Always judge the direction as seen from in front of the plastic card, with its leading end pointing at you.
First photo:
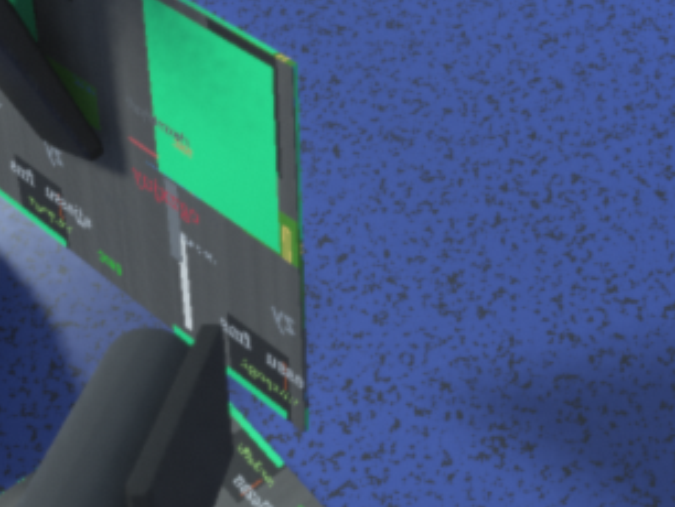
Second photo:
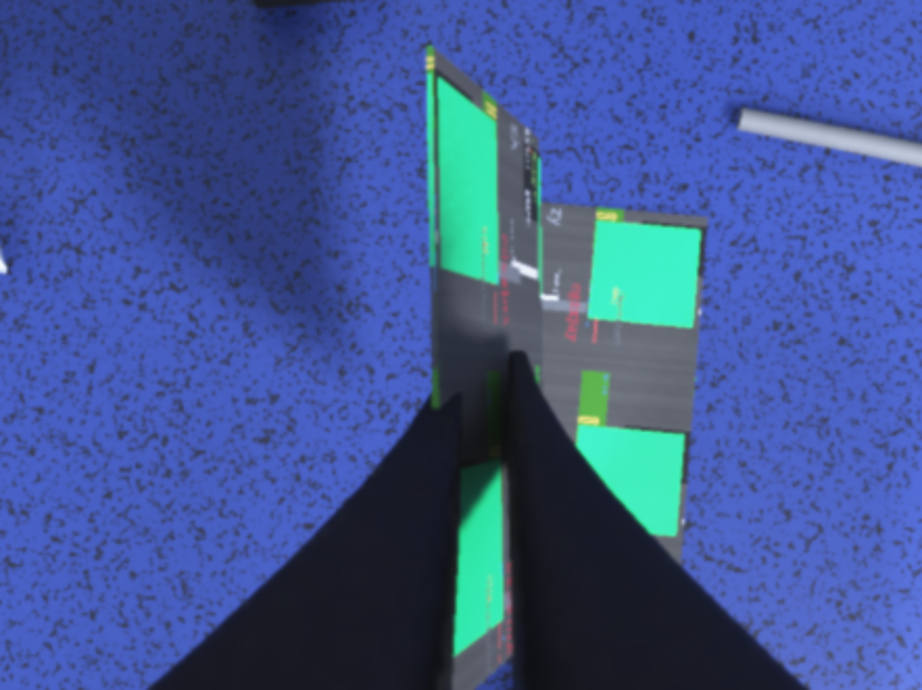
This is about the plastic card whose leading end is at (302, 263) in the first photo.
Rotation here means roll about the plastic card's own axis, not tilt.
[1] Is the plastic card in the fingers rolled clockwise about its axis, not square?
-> yes
